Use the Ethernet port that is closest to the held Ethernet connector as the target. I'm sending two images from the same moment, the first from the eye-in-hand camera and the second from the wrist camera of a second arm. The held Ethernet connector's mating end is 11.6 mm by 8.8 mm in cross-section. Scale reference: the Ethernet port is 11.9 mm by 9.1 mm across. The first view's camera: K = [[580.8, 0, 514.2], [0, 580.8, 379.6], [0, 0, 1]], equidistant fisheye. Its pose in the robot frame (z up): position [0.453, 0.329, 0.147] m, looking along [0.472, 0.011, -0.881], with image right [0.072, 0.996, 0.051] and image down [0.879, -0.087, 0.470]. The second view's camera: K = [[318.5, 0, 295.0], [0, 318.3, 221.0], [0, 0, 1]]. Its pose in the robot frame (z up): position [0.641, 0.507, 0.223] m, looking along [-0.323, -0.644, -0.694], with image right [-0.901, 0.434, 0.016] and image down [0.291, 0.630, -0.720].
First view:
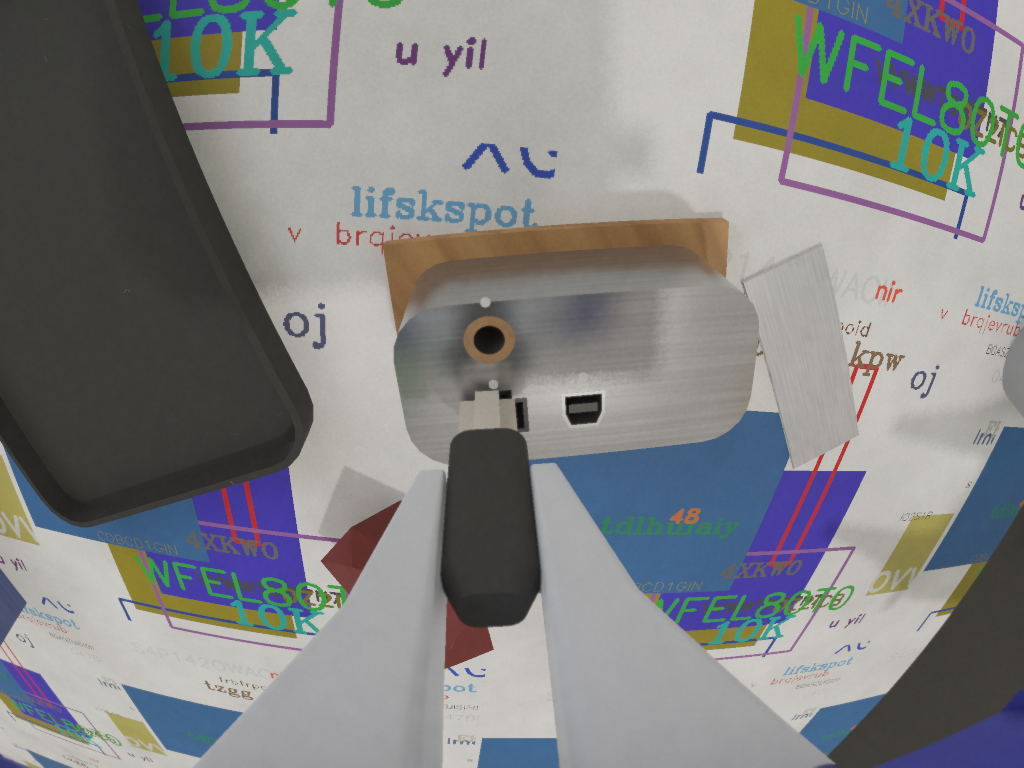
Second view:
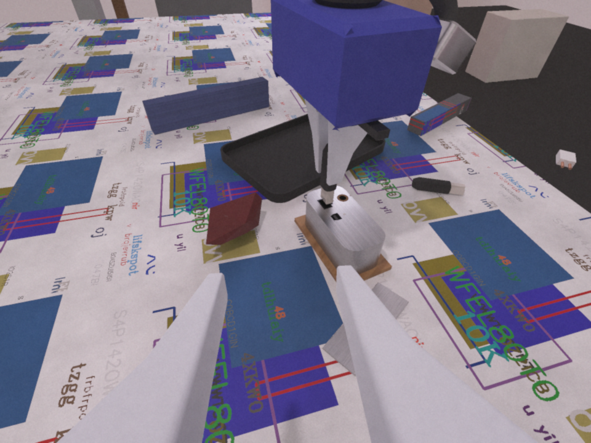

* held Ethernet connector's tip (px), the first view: (488, 412)
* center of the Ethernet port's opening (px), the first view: (496, 417)
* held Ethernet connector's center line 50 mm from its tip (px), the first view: (491, 587)
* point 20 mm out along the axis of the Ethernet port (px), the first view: (499, 471)
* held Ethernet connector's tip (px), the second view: (326, 199)
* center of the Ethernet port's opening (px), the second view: (324, 203)
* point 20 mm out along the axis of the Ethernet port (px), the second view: (326, 185)
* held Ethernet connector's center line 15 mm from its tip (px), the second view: (328, 186)
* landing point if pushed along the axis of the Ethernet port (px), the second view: (326, 201)
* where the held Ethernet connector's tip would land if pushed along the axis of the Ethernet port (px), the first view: (488, 407)
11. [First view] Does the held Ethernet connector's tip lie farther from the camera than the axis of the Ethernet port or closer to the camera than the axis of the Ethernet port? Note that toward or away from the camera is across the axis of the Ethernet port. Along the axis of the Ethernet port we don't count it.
closer
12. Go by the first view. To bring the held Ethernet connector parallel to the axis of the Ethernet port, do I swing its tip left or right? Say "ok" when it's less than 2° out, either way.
ok
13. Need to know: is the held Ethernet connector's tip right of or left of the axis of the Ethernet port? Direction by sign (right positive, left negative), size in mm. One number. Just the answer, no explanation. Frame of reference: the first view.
-1.9
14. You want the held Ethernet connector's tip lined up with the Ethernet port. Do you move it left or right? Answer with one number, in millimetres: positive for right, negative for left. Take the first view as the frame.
1.9
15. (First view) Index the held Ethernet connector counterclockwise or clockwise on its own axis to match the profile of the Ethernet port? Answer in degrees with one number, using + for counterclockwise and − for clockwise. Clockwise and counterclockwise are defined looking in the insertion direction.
2
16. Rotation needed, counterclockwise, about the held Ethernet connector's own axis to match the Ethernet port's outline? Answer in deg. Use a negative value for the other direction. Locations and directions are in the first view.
2
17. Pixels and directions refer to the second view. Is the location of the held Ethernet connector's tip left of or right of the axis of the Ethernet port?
right
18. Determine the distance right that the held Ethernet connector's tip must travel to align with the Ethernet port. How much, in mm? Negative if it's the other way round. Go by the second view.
-1.3
